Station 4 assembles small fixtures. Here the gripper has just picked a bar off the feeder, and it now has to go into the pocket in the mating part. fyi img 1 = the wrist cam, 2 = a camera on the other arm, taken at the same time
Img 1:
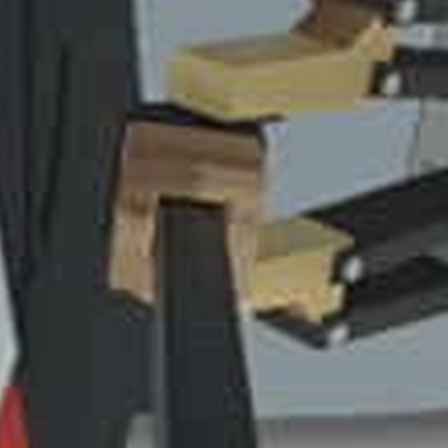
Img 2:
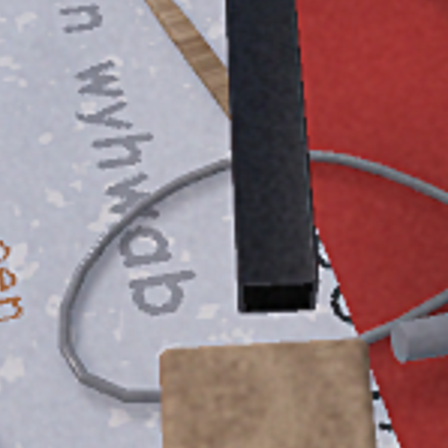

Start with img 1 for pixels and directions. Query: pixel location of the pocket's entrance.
[187, 231]

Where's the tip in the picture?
[188, 238]

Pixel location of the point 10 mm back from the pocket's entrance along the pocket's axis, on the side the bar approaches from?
[189, 253]

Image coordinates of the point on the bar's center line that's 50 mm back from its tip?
[198, 381]

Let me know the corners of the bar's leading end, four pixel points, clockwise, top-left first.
[160, 204], [225, 212], [215, 272], [152, 264]

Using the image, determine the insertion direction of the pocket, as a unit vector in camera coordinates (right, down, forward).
[-0.10, -0.49, 0.87]

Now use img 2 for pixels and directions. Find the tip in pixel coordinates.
[277, 297]

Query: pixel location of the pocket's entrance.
[262, 374]

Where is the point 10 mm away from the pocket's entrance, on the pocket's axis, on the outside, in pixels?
[258, 298]

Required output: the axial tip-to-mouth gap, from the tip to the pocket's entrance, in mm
10 mm

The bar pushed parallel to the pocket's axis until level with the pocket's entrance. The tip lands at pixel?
[282, 375]

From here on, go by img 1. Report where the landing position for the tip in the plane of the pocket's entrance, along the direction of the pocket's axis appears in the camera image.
[186, 217]

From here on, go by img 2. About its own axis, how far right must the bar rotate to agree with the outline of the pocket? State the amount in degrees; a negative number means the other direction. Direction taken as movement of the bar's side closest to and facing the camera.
0

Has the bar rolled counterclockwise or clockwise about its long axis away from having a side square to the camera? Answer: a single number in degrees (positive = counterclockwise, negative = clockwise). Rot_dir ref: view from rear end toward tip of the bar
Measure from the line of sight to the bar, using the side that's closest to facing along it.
3

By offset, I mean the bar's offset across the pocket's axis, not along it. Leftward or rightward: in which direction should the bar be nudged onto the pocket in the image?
Leftward

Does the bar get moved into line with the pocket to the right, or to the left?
left
